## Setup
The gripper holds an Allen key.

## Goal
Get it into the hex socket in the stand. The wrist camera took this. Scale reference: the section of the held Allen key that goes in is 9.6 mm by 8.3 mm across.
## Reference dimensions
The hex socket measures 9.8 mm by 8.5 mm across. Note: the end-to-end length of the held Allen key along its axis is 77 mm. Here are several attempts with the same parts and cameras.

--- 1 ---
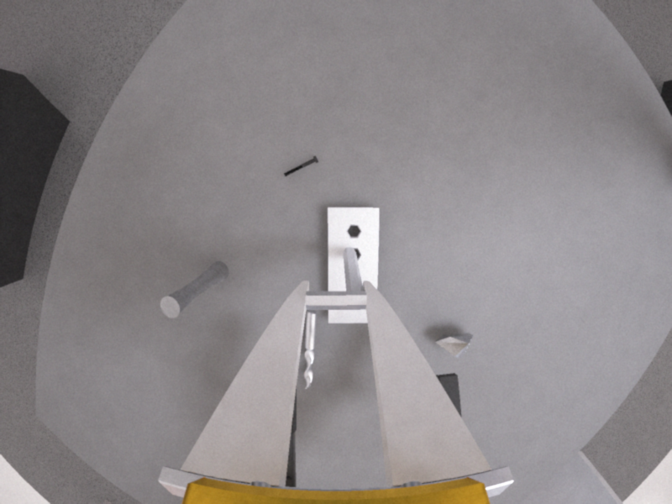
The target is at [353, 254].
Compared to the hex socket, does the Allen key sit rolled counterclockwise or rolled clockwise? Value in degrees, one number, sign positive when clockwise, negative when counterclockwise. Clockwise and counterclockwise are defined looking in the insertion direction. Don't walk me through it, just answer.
0
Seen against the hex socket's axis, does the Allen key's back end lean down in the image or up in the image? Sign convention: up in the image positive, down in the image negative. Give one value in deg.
-8

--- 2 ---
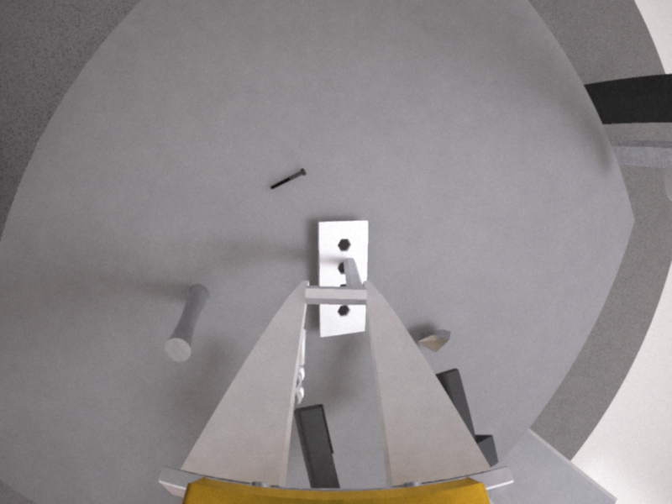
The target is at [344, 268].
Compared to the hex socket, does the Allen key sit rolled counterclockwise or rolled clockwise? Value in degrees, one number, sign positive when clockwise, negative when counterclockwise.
2

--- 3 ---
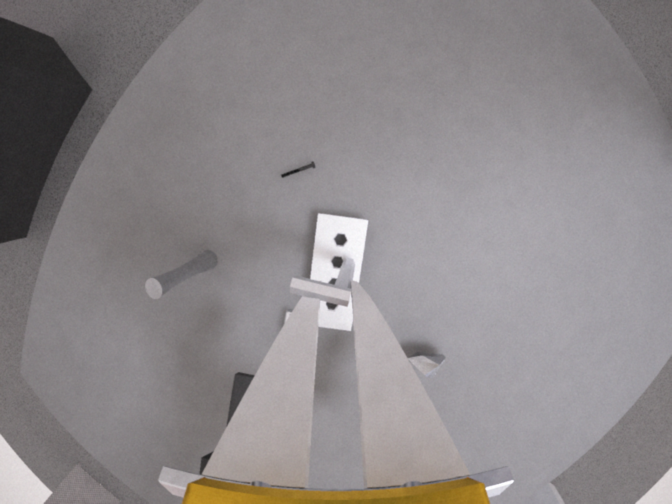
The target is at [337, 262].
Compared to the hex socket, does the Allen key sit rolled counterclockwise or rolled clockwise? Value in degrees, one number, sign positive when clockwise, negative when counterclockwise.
5
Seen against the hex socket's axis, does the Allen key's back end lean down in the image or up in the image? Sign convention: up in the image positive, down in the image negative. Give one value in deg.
0

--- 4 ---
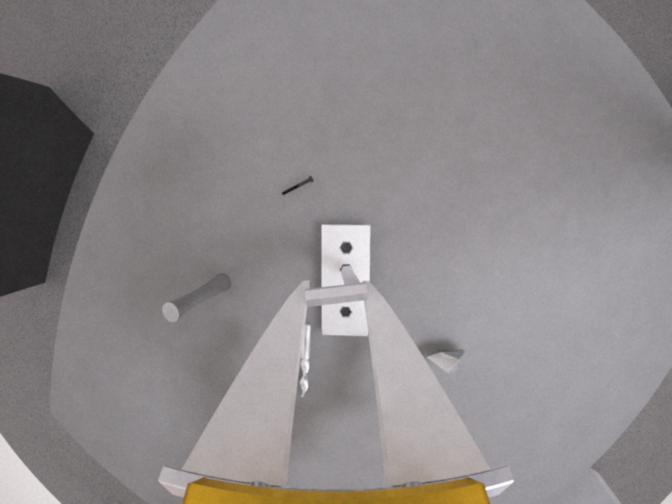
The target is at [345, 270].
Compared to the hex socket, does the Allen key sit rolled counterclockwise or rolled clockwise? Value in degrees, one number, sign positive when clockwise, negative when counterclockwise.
-7
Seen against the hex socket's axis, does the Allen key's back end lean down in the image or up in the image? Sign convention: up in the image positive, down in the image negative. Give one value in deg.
4
